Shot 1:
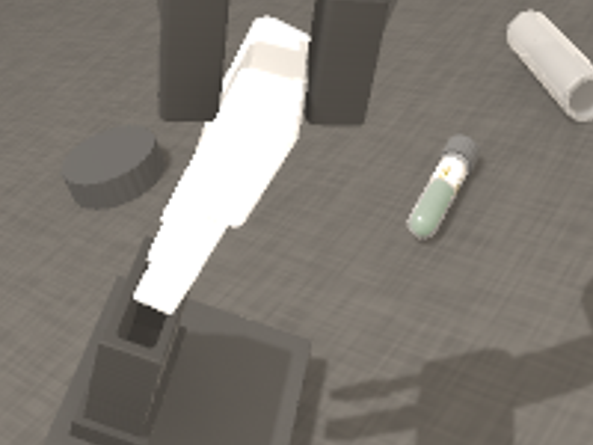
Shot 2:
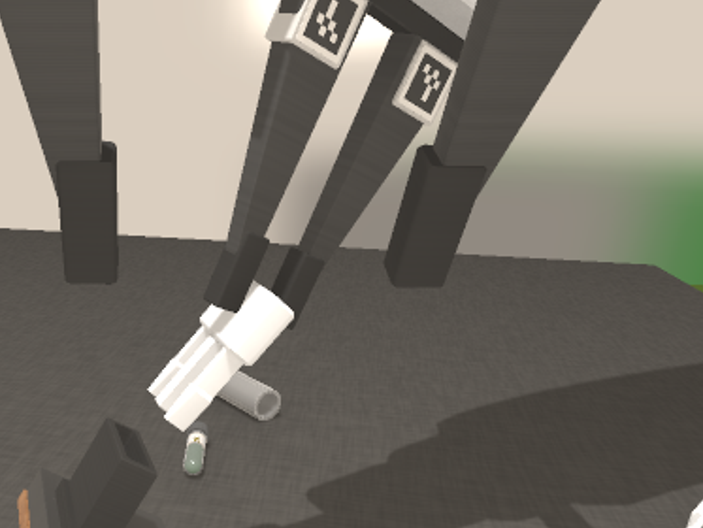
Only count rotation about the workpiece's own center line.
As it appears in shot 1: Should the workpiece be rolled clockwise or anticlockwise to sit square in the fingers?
anticlockwise

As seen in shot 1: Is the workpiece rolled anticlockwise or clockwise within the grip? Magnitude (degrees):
clockwise, 15°

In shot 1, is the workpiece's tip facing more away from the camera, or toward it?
away

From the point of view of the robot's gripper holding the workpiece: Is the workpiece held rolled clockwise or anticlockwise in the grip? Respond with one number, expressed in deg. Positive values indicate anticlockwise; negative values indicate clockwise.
-15

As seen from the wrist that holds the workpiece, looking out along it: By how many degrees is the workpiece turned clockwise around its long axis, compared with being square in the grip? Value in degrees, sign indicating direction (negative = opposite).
15
